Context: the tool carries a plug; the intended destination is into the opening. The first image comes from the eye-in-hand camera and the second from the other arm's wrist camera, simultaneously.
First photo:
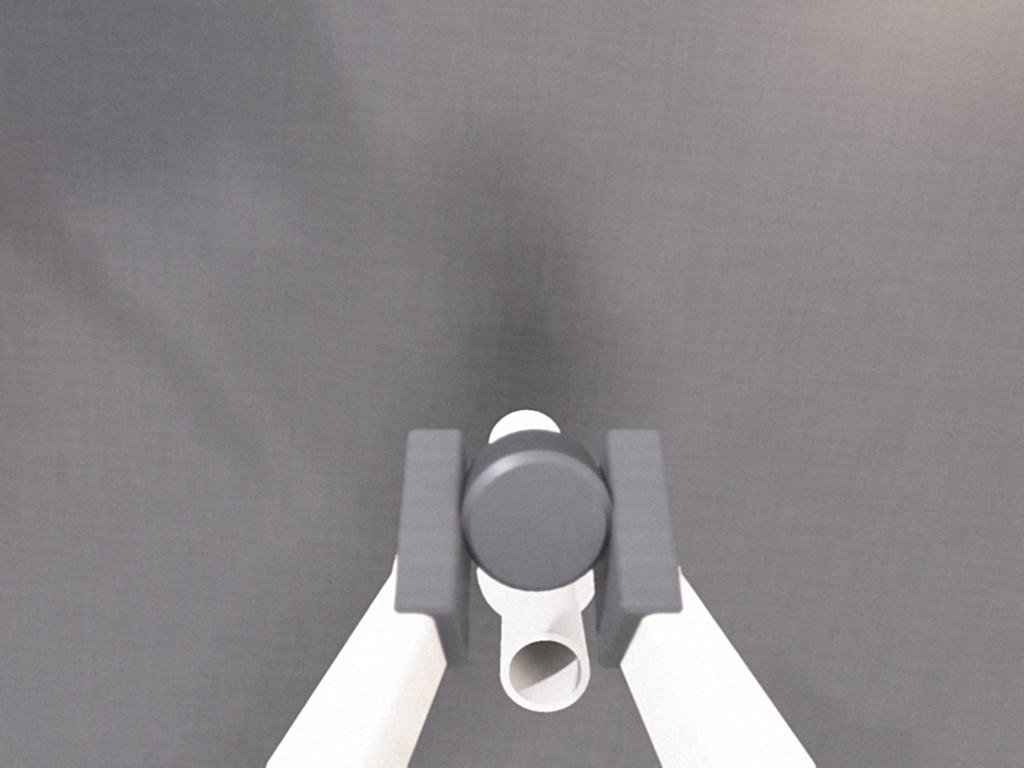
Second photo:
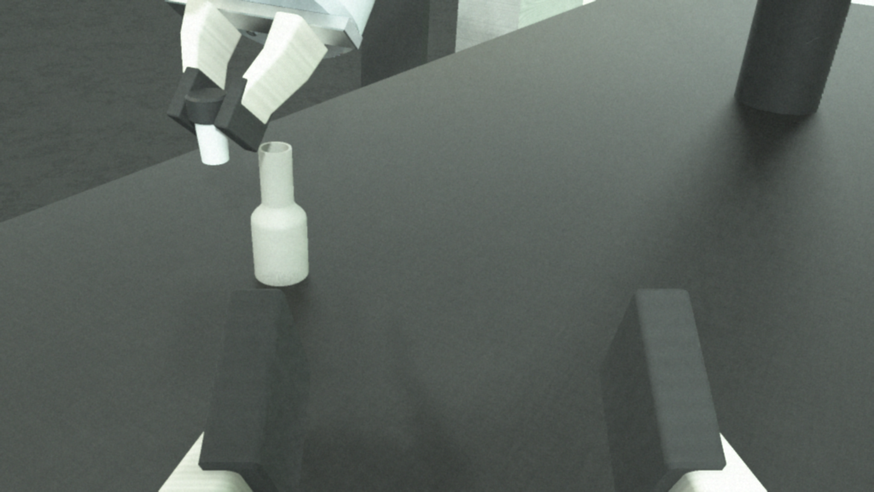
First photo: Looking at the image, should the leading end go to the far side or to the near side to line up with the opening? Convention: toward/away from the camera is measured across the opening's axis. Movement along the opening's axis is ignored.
Far side
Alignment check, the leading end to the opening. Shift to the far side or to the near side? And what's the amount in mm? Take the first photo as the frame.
43 mm to the far side
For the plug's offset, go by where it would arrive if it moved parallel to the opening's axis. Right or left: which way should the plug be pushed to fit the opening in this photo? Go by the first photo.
It should be pushed to the right.
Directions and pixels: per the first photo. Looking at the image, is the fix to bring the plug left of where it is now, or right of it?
The fix is to bring it right.
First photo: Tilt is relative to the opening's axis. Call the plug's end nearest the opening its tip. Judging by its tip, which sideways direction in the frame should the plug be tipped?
Right
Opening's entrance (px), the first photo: (545, 672)
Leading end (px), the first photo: (526, 446)
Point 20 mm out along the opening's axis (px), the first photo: (550, 759)
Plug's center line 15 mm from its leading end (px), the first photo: (531, 485)
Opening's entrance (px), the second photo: (274, 147)
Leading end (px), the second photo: (215, 159)
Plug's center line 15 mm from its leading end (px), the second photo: (211, 123)
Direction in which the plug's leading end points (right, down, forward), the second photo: [-0.03, 0.88, 0.48]
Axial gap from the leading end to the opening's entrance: 10 mm
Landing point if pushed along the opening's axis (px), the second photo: (218, 183)
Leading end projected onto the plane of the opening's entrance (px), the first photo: (525, 425)
